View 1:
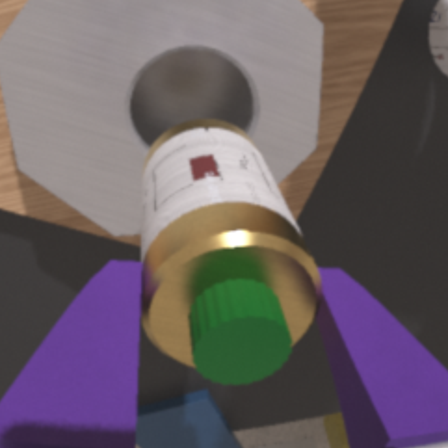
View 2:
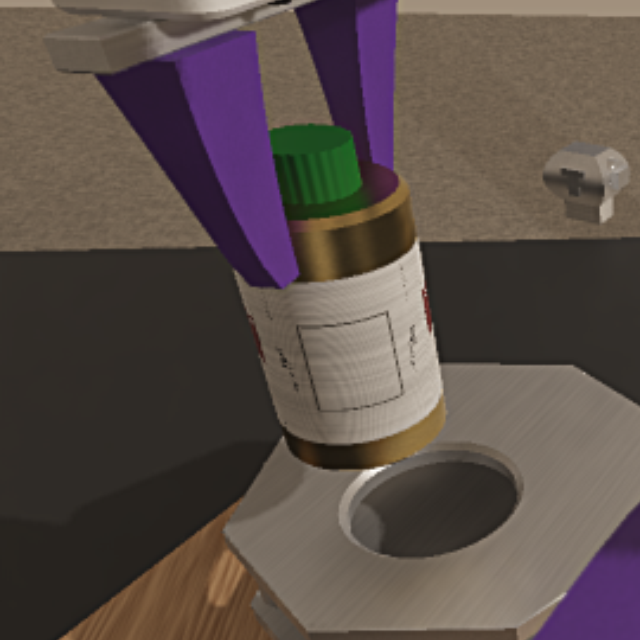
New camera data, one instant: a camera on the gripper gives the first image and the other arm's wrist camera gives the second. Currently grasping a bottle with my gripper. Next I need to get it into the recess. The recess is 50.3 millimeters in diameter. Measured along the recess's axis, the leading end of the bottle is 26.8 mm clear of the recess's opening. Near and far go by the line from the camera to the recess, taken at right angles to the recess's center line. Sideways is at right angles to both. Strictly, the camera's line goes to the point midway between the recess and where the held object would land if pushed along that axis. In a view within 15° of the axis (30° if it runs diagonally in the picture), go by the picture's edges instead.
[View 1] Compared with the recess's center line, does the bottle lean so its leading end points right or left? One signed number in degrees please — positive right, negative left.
-1
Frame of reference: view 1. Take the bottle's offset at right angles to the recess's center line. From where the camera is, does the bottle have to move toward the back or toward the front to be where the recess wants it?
front
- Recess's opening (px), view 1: (192,112)
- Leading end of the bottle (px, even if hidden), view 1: (202,173)
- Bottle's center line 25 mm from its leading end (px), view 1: (210,208)
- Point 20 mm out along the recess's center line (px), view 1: (196,130)
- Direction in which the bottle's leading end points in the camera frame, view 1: [-0.03, -0.50, 0.87]
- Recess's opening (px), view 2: (433,495)
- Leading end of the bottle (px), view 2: (369,427)
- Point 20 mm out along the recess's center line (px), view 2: (422,444)
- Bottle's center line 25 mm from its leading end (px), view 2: (352,355)
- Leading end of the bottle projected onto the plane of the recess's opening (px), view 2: (386,497)
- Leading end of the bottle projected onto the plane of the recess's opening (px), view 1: (196,143)
